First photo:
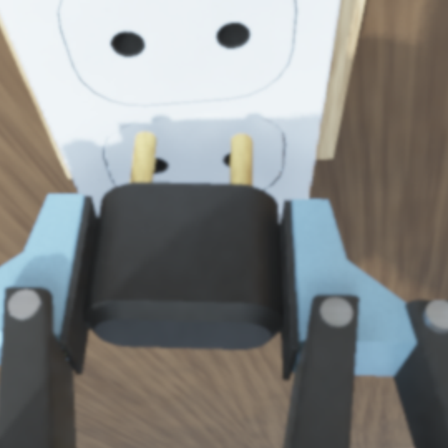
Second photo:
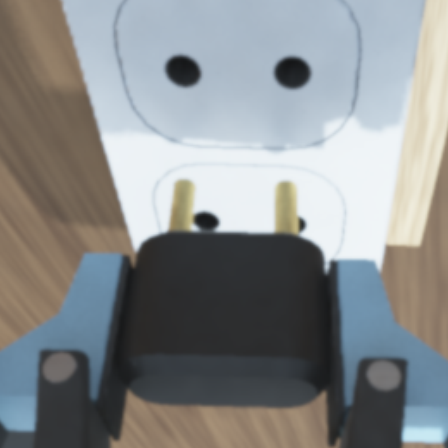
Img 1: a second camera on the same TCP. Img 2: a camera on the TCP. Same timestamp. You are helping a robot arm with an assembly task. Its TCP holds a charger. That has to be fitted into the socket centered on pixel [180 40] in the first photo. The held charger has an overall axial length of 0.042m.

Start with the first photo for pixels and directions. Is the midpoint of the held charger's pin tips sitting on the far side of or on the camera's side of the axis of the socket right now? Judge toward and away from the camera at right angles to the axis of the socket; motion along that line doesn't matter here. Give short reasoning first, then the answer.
The first photo: leading end at [193, 138], socket at [180, 40]
The second photo: leading end at [235, 185], socket at [248, 222]
Let g be the gap along the axis, d the offset away from the first photo's camera, and s the offset to the right in the first photo
s ≈ 1.7 mm
In the first photo it looks 18.6 mm out along the axis: 0.67 g + 0.74 d - 0.01 s = 18.6
In the second photo it looks -6.6 mm out along the axis: 0.72 g - 0.69 d + 0.07 s = -6.6
Solving: g = 7.9 mm, d = 18.0 mm
Answer: far side

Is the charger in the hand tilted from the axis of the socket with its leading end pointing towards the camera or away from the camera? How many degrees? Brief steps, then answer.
If it were straight, the charger would be seen about 51° from end-on
It's seen about 47° from end-on
Its back end leans 51 - 47 = 4° towards the camera, so its leading end points away from the camera
Answer: away, 4 deg

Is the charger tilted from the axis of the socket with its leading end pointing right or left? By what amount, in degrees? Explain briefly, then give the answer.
Leading end at [193, 138]
30 mm back along its center line: [186, 268]
If it were straight, that would be at [200, 273]
The difference has a component of 13.9 px left
At about 5.78 px/mm, that's 13.9 / 5.78 = 2.4 mm
Its back end leans asin(2.4 / 30) = 5° that way, so its leading end points right
Answer: right, 5 deg

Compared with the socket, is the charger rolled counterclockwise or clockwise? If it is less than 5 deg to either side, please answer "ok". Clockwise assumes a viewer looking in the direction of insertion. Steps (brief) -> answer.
Across its leading end, its midline runs from [135, 137] to [252, 139]
Matched to the socket, that would run from [136, 139] to [252, 137]
So it's rolled about 3° clockwise
Answer: ok

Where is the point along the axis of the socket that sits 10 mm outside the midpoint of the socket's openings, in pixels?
[182, 81]

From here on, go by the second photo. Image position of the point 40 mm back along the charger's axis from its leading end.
[224, 377]

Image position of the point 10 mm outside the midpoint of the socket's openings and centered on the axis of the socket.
[243, 257]

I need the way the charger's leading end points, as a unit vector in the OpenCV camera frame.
[0.03, -0.83, 0.56]

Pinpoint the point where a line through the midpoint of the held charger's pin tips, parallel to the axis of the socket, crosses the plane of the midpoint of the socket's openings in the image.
[240, 157]

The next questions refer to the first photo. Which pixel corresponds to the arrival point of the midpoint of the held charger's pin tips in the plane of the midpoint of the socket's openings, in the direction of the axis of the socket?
[192, 108]

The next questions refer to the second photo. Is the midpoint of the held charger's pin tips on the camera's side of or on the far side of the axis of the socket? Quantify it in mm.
camera's side, 17.7 mm

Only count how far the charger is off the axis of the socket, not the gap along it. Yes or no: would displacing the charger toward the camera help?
No
